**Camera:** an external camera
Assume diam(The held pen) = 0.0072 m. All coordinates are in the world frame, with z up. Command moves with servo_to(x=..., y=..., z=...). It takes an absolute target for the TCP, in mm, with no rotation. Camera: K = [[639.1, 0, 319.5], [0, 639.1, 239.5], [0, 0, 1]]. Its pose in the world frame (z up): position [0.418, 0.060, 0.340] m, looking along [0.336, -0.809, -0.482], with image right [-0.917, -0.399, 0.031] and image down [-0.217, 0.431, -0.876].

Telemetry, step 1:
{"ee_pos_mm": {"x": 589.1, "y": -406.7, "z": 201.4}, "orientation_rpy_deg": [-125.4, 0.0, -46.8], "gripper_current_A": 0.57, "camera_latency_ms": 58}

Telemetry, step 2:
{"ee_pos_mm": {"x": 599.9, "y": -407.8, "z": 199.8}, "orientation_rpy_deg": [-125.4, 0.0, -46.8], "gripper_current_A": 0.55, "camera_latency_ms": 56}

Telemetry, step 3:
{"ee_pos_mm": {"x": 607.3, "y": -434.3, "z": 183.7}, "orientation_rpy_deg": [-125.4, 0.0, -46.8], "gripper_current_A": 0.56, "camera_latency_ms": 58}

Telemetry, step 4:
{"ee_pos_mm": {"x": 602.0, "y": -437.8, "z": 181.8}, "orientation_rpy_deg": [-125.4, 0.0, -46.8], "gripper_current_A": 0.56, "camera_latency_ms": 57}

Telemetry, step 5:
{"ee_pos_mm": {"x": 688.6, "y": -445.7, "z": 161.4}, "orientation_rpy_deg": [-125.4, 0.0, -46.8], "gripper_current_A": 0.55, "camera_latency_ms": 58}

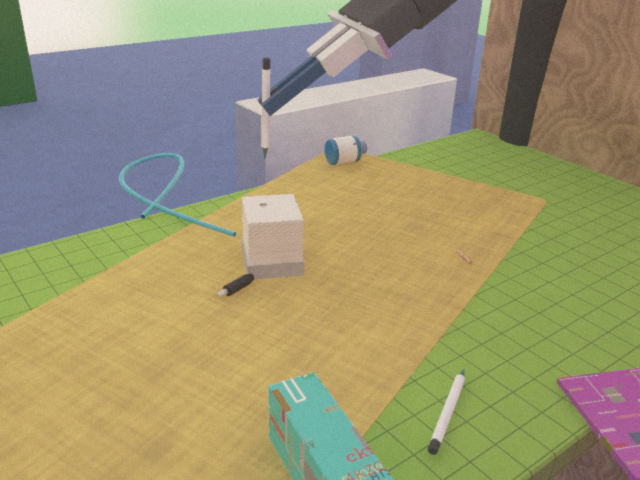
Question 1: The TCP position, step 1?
{"x": 589.1, "y": -406.7, "z": 201.4}

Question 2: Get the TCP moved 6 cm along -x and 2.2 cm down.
servo_to(x=628.6, y=-445.7, z=139.4)
